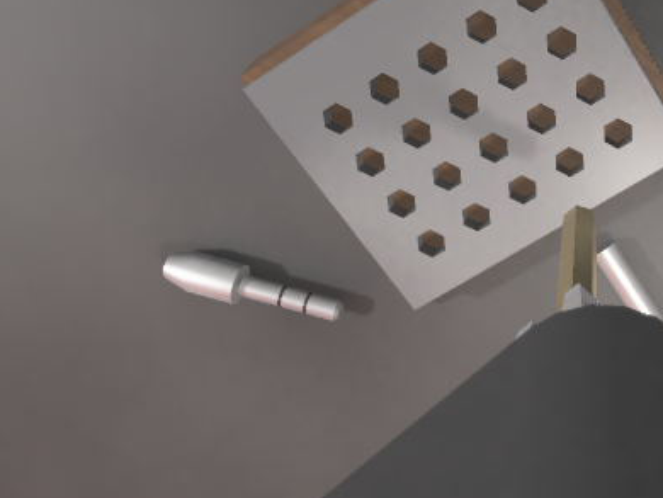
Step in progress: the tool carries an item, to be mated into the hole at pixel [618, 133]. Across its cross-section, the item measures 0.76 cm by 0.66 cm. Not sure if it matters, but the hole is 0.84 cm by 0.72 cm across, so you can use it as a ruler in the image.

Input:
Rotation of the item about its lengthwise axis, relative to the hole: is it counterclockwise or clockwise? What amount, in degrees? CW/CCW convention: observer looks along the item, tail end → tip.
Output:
10 degrees counterclockwise
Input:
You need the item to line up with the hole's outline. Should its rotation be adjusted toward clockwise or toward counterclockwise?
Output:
It should be adjusted toward clockwise.
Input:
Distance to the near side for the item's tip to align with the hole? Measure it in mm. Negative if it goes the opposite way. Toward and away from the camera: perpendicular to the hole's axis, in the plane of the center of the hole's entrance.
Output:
10.4
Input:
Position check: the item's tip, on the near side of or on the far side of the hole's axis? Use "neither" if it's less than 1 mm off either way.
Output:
Far side
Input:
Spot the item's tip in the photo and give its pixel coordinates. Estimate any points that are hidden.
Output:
(579, 219)
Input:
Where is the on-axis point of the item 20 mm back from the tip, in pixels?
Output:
(578, 256)
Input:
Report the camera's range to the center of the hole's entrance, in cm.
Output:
21.3 cm
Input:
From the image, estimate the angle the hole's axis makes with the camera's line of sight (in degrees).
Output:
16
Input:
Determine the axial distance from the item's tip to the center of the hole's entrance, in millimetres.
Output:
32.2
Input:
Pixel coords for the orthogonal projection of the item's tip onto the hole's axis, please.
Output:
(623, 173)
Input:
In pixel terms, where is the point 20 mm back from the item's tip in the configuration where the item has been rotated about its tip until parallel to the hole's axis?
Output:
(578, 256)
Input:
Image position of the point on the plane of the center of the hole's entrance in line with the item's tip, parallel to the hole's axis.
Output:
(580, 173)
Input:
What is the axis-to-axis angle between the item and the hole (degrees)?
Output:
0
